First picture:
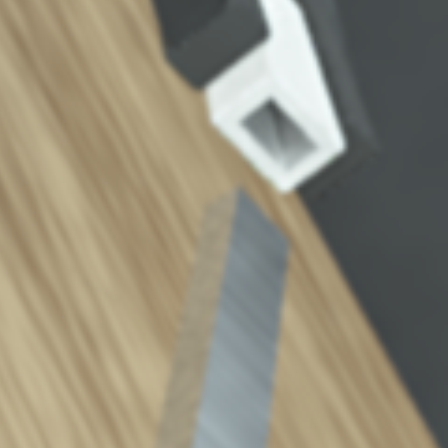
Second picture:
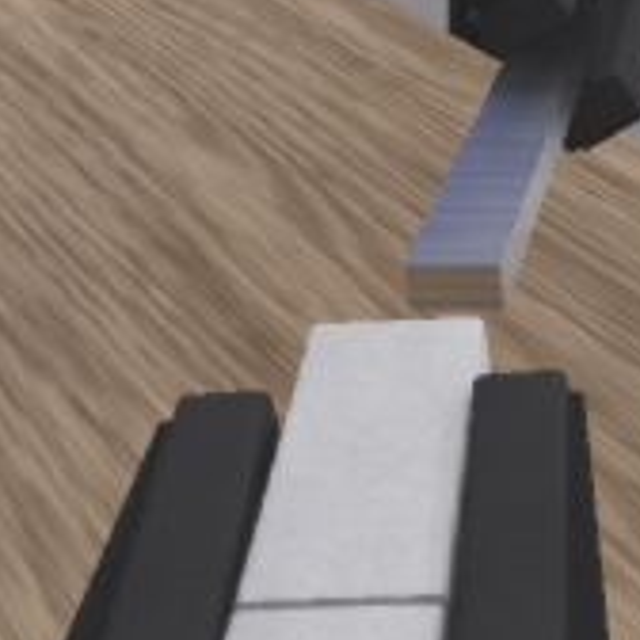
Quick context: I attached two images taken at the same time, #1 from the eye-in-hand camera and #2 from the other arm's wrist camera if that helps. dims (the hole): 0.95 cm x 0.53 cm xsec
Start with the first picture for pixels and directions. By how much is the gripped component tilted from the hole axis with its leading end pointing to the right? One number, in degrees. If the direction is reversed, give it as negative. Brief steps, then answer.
Leading end at x=247, y=223
30 mm back along its center line: x=219, y=401
If it were straight, that would be at x=280, y=392
The difference has a component of 61.4 px to the left
At about 10.83 px/mm, that's 61.4 / 10.83 = 5.7 mm
Its back end leans asin(5.7 / 30) = 11° that way, so its leading end points to the right
Final answer: 11

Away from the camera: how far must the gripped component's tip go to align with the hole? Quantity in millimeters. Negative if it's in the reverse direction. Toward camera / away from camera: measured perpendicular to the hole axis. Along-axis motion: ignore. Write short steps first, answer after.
The first picture: leading end at x=247, y=223, hole at x=279, y=135
The second picture: leading end at x=454, y=287, hole at x=404, y=363
Let g be the gap along the axis, d the offset away from the first picture's camera, and s the offset to the right in the first picture
s ≈ -5.7 mm
In the first picture it looks 8.6 mm out along the axis: 0.49 g + 0.87 d + 0.03 s = 8.6
In the second picture it looks 7.5 mm out along the axis: 0.69 g - 0.5 d + 0.53 s = 7.5
Solving: g = 16.0 mm, d = 1.1 mm
Final answer: -1.1

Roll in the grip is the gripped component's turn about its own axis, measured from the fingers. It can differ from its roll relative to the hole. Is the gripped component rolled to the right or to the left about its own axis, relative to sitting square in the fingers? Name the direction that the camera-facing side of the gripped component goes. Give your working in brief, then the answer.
Across its leading end, its midline runs from x=221, y=195 to x=273, y=251
Square in the fingers, that would run from x=242, y=189 to x=252, y=257
So it's rolled about 31° to the left
Final answer: left
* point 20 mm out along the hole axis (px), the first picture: x=301, y=223
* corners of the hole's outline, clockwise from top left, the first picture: x=236, y=122, x=271, y=95, x=320, y=147, x=286, y=173
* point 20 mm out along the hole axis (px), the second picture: x=433, y=214
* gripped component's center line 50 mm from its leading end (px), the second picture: x=542, y=77
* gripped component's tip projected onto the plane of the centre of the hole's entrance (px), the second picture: x=433, y=413
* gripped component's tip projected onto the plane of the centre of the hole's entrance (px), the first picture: x=234, y=153

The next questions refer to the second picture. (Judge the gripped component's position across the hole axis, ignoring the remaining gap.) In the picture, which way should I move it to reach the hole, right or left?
left

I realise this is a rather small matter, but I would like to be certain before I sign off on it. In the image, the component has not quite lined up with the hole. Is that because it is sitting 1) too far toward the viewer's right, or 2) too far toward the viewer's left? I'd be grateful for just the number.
1
